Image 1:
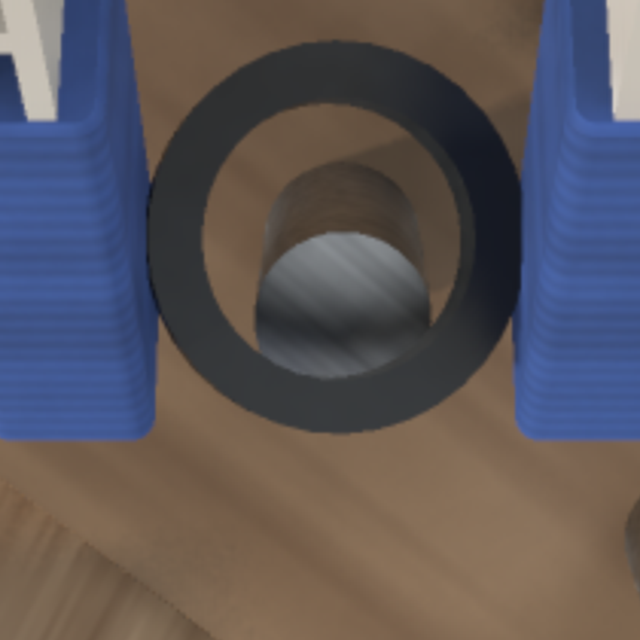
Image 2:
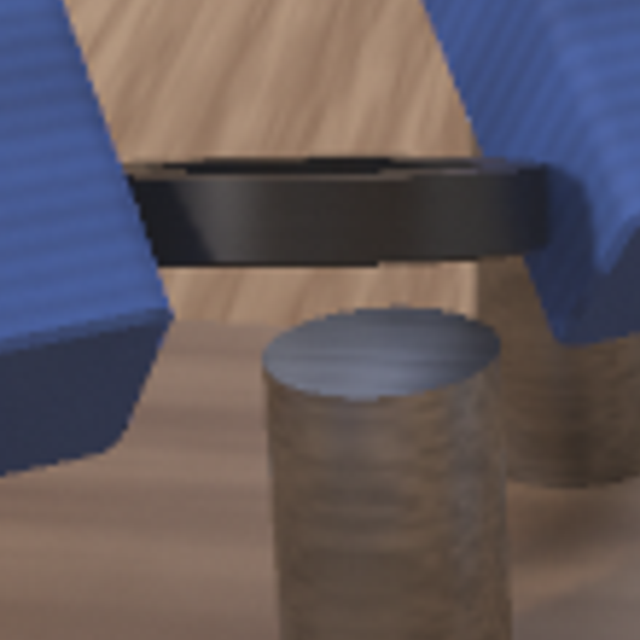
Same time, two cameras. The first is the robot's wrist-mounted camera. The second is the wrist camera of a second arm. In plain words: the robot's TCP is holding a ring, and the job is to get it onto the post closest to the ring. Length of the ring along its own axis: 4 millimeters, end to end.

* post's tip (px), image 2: (382, 350)
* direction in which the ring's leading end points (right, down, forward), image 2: [0.00, 1.00, 0.02]
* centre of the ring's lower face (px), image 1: (329, 242)

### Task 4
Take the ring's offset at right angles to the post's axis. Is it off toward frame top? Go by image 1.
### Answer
Yes

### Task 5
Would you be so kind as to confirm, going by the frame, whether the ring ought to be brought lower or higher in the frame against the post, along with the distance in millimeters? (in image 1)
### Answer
Lower, 6 mm
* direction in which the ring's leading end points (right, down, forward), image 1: [-0.15, -0.19, 0.97]

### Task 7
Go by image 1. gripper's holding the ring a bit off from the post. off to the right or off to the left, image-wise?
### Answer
to the left

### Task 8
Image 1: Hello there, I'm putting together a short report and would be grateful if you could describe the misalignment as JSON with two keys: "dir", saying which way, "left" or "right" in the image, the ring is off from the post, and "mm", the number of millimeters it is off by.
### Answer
{"dir": "left", "mm": 1}

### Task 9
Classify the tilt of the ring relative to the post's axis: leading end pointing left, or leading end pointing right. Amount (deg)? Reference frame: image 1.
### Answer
left, 8.7 degrees

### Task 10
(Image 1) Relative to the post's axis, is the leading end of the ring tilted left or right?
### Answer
left
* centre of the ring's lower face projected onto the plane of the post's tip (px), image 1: (329, 229)
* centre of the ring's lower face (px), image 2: (315, 250)
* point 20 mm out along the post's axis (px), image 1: (344, 413)
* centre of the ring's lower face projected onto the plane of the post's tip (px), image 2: (319, 314)
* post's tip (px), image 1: (343, 321)

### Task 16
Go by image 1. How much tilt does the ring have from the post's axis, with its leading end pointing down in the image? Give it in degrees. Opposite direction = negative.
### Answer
14.7
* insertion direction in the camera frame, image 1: [0.00, -0.43, 0.90]
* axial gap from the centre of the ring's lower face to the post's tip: 4 mm
